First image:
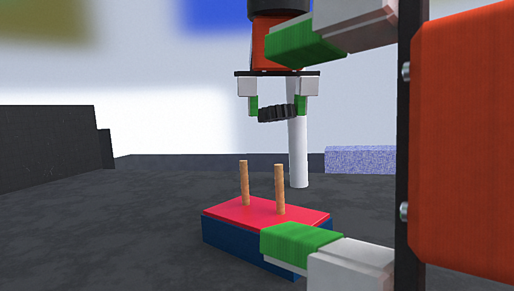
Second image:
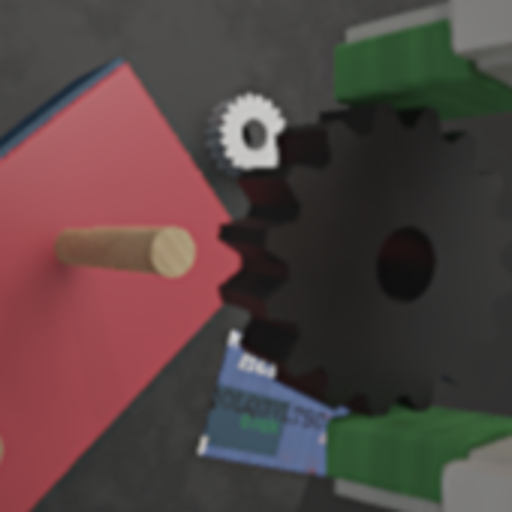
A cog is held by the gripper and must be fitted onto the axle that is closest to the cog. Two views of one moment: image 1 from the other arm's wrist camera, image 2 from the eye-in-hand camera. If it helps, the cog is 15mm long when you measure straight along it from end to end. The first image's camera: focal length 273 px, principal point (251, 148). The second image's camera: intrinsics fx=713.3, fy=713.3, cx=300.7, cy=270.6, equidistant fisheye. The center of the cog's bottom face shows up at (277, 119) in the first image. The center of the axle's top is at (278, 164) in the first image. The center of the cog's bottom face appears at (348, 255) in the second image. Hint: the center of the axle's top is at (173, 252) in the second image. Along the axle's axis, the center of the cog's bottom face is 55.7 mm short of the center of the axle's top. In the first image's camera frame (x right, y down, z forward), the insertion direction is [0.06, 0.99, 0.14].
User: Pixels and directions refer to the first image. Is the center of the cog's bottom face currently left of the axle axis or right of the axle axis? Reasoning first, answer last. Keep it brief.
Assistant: Leading end at (277, 119), axle at (278, 164)
Gap along the axis ≈ 55.7 mm
Pushed straight on, it lands at (279, 164)
Its miss has a component of 0.9 px right
Scale that way ≈ 0.81 px/mm
Offset = 0.9 / 0.81 = 1.1 mm
=> right
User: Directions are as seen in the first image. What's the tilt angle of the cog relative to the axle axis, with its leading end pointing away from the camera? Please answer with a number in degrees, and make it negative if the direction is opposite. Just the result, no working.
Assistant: -8
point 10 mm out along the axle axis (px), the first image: (278, 156)
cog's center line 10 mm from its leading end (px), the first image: (276, 111)
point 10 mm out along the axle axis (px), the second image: (196, 253)
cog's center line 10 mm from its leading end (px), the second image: (386, 261)
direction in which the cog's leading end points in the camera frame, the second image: [-0.51, -0.11, 0.85]
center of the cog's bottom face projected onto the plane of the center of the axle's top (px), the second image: (177, 248)
